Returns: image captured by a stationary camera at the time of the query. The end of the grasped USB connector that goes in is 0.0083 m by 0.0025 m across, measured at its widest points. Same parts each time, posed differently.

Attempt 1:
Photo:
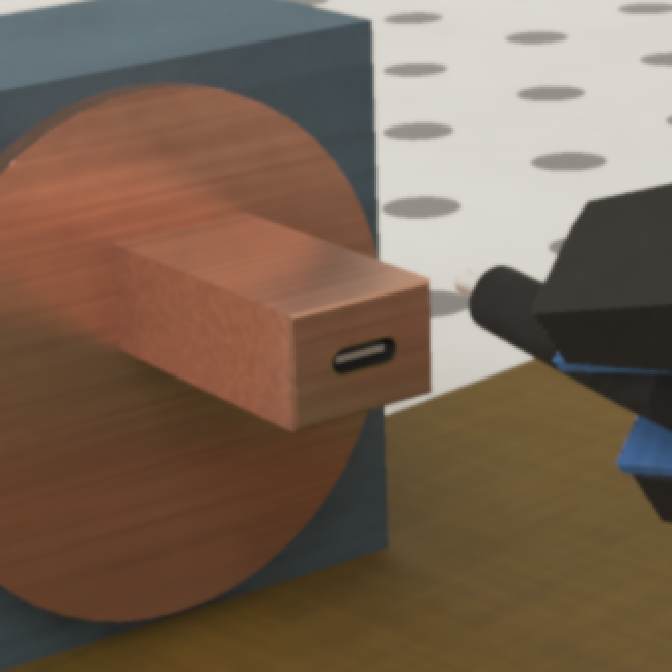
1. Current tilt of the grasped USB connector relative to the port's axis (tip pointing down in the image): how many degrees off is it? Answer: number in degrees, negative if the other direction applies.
-4
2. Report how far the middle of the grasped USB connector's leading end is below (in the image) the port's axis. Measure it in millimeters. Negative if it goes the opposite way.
-10.9
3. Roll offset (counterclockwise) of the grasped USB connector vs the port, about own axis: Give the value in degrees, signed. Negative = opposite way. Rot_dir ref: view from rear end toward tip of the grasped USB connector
-33
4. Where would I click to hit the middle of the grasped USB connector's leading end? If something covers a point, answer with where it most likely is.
x=486, y=292
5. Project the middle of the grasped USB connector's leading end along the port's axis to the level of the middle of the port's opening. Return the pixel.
x=346, y=242

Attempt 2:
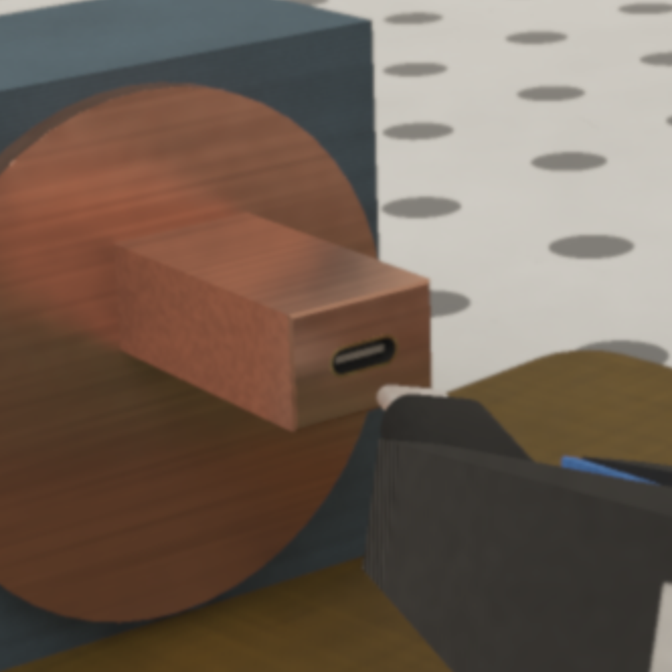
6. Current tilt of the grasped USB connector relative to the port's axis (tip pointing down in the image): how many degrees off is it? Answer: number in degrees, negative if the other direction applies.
-13
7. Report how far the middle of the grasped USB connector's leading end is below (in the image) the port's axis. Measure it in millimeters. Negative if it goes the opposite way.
2.2
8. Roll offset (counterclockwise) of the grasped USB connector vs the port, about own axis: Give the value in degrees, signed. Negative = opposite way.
-13
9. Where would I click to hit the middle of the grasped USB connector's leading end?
x=411, y=397
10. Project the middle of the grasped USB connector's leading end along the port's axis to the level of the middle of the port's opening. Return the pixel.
x=370, y=379
